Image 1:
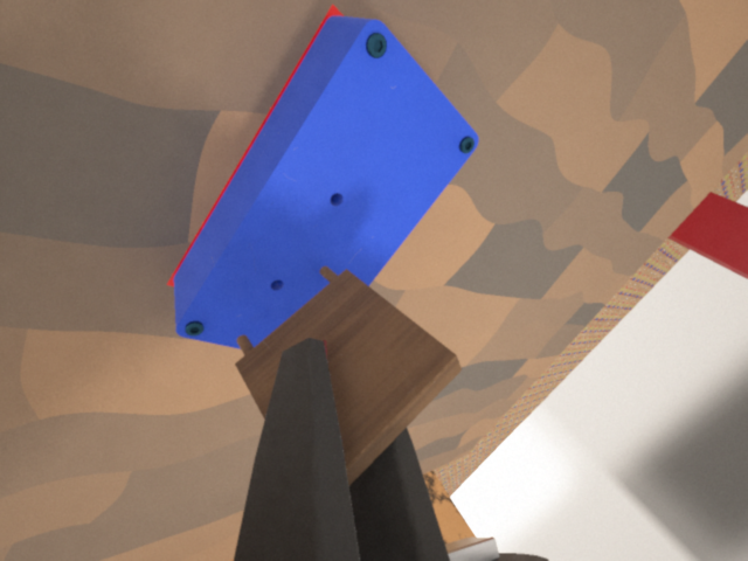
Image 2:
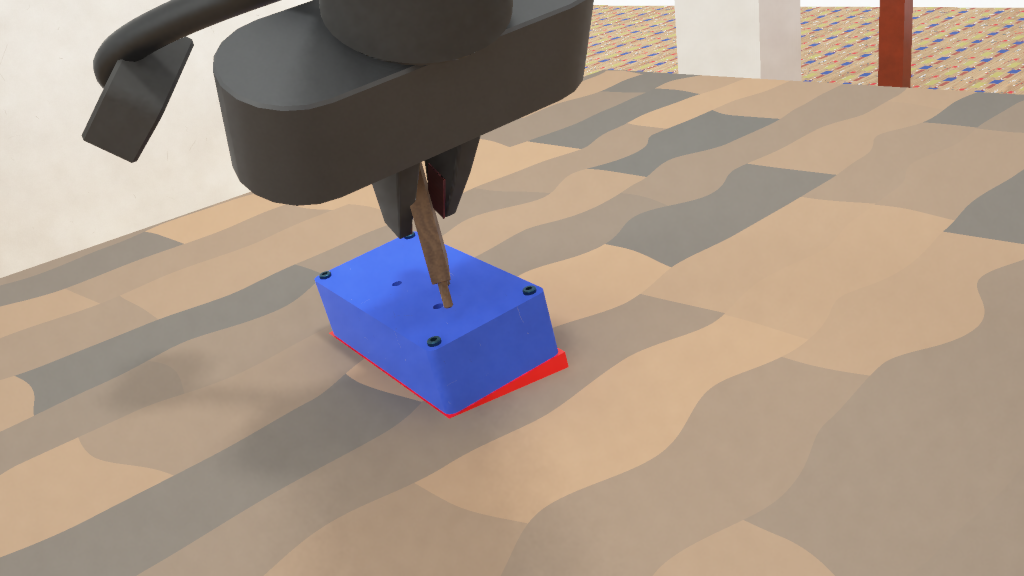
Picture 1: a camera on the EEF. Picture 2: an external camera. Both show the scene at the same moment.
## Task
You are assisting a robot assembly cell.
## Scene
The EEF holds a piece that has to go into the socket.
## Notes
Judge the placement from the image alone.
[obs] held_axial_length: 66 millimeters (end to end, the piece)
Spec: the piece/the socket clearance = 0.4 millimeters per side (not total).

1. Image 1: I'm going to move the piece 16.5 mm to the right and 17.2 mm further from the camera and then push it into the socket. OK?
No. That move goes the wrong way. Swing the piece's rear end 12 deg to the left, pivoting on its tip. Turn it 27 deg anticlockwise, as seen from its rear end. Move the piece 16.5 mm to the right and 17.2 mm nearer to the camera. Then guide it straight in.
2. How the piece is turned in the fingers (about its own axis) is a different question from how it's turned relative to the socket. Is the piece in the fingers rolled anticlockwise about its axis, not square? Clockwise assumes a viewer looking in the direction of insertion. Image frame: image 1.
no
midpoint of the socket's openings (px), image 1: (305, 244)
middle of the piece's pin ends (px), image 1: (283, 303)
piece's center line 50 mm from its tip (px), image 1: (357, 388)
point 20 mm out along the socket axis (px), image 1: (323, 274)
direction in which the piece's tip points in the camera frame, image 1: [-0.59, -0.44, 0.68]
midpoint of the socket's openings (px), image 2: (416, 294)
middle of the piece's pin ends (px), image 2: (447, 296)
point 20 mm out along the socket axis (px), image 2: (405, 256)
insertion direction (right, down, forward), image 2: [0.23, 0.87, 0.44]
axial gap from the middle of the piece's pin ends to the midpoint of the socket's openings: 4.5 mm
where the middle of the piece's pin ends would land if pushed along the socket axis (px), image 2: (450, 304)
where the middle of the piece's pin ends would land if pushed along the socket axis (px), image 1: (280, 296)
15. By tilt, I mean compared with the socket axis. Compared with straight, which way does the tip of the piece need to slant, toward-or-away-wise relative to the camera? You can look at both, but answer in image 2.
Away from the camera
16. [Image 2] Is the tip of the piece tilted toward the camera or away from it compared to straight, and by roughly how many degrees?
Toward the camera, 12°
